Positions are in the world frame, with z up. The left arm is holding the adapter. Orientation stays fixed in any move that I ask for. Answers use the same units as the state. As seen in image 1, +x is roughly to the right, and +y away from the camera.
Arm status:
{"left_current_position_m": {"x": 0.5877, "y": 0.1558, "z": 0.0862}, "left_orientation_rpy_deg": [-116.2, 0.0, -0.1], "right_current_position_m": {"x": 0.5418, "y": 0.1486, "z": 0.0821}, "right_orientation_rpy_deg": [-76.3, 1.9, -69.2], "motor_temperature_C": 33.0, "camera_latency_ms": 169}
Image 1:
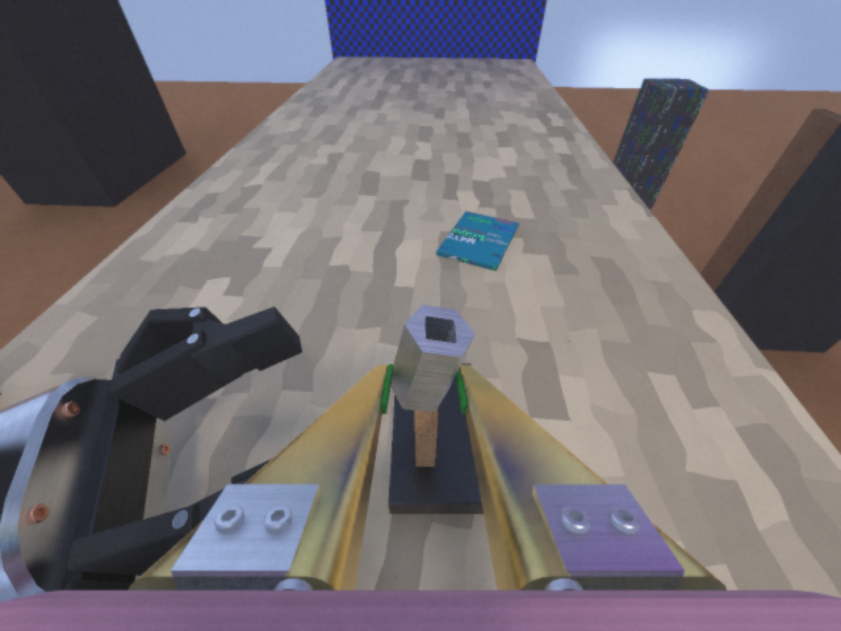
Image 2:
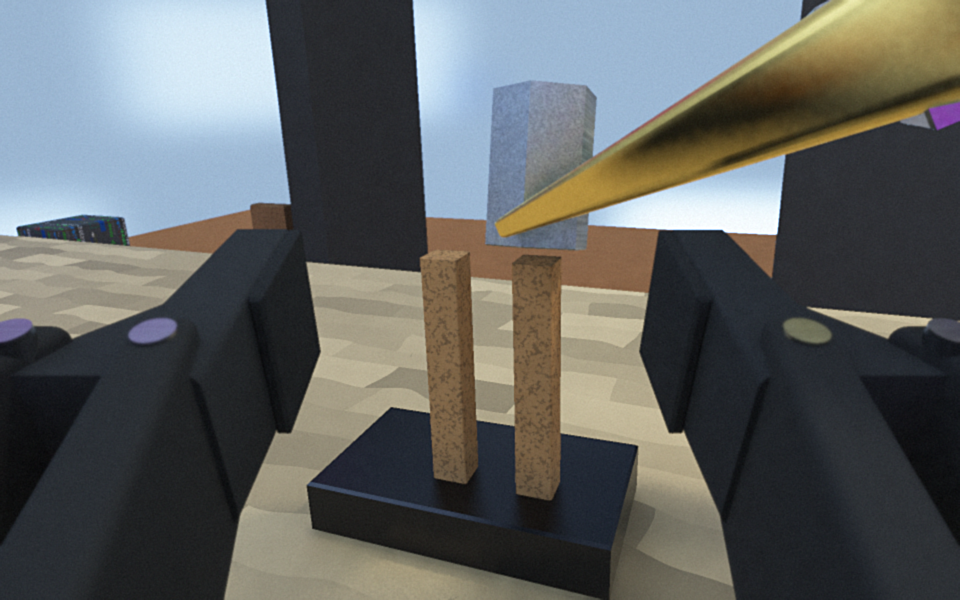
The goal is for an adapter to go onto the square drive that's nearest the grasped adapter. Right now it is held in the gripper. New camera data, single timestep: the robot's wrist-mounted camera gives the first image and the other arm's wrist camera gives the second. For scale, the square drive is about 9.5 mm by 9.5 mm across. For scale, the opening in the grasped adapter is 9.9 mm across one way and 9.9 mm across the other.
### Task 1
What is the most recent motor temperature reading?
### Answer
33.0 C
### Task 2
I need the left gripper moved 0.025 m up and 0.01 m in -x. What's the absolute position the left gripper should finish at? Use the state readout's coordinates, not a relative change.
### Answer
{"x": 0.5777, "y": 0.1558, "z": 0.1112}
